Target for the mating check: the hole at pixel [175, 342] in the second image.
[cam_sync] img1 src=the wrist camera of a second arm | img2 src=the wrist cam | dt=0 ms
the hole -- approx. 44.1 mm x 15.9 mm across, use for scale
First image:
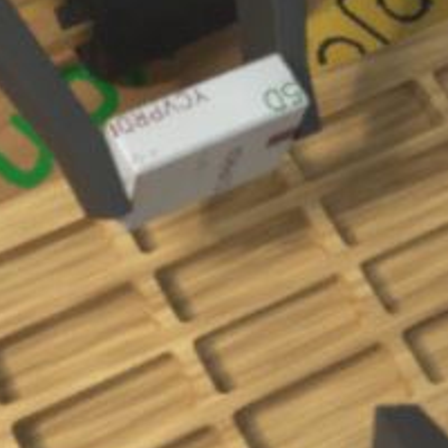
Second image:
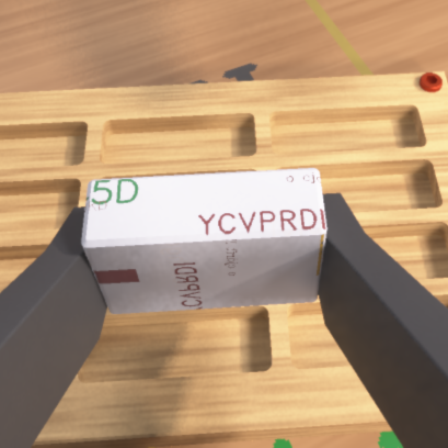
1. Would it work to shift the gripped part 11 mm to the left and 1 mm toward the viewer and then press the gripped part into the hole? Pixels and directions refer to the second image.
Yes. It's already straight, so go ahead.
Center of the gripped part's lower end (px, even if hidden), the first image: (189, 176)
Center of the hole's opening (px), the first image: (204, 197)
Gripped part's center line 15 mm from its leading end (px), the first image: (199, 144)
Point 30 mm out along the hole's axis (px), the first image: (225, 140)
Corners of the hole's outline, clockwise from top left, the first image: (113, 204), (263, 141), (293, 190), (142, 256)
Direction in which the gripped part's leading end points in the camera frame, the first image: [-0.07, 0.38, 0.92]
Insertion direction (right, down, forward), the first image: [-0.08, 0.37, 0.93]
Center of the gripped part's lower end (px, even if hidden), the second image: (213, 278)
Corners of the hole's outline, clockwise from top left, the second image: (83, 316), (268, 305), (273, 370), (76, 383)
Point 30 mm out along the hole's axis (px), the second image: (161, 283)
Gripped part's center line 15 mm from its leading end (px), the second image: (209, 243)
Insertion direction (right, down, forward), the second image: [0.00, 0.64, 0.77]
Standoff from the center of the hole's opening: 25 mm
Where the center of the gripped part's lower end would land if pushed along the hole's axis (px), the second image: (219, 328)
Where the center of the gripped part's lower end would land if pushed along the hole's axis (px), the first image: (174, 222)
